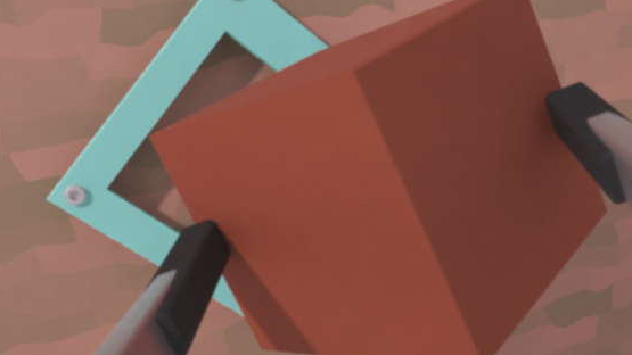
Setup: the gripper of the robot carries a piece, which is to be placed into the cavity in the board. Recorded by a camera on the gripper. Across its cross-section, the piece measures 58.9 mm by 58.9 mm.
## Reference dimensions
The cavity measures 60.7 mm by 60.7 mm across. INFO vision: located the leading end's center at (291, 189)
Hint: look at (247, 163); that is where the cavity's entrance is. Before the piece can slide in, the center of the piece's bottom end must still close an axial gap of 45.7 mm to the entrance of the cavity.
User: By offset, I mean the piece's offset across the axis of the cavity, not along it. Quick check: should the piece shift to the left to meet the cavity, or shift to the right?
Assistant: It should shift to the left.
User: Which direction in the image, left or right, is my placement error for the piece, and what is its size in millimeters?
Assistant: Right, 2 mm
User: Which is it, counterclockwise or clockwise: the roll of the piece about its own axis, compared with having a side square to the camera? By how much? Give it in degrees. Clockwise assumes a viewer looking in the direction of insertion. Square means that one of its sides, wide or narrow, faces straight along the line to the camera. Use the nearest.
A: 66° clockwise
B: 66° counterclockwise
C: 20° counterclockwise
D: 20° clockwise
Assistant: C
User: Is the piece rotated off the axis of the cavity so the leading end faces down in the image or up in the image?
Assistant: Down
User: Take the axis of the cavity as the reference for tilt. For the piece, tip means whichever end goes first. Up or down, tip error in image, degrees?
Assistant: Down 12°
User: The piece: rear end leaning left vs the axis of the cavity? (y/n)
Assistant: No
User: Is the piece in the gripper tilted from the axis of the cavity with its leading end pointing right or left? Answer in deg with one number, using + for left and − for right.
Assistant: +23
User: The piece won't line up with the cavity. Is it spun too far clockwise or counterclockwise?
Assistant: It's spun 29° too far clockwise.
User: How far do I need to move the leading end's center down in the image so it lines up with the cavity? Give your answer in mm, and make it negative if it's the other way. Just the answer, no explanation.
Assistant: -2
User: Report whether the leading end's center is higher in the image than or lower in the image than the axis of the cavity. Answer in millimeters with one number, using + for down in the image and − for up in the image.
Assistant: +2
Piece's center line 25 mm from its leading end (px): (353, 179)
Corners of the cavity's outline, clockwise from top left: (225, 30), (369, 141), (266, 288), (106, 189)
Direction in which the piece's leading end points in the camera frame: [-0.71, 0.13, 0.69]
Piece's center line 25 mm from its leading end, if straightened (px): (319, 206)
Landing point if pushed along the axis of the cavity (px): (254, 168)
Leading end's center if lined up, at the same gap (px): (282, 184)
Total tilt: 26°
